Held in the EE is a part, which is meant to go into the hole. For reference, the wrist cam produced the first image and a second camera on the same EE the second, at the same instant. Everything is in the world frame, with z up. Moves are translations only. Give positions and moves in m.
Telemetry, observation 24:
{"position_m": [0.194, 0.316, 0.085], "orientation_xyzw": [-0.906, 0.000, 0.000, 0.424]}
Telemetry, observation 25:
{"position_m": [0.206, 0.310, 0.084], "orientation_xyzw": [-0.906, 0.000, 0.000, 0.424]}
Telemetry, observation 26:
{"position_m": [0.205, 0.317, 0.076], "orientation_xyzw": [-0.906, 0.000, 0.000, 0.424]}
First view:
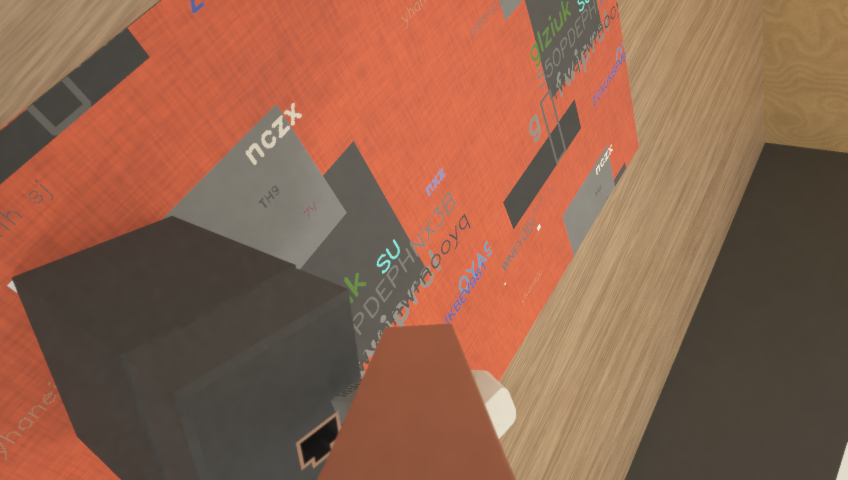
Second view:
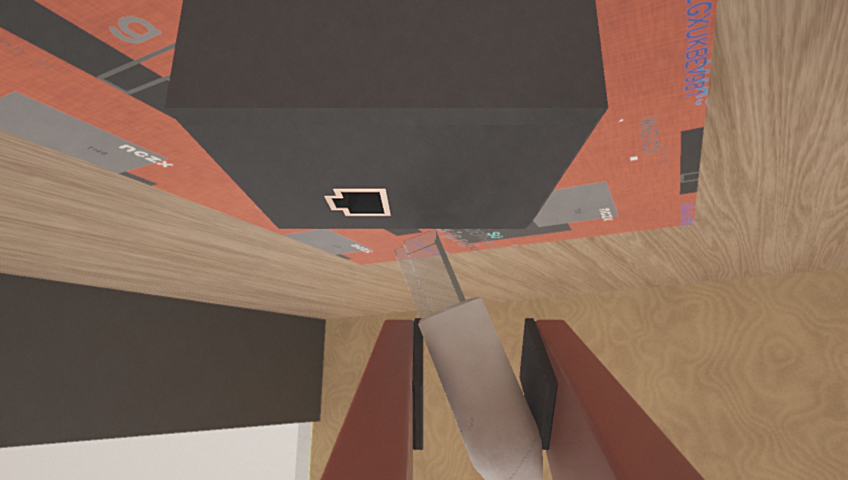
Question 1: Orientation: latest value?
[-0.906, 0.000, 0.000, 0.424]
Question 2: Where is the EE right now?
[0.205, 0.317, 0.076]
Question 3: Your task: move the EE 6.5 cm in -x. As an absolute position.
[0.140, 0.317, 0.076]
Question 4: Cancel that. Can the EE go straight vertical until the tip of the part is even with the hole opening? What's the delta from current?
[0.000, 0.000, -0.005]
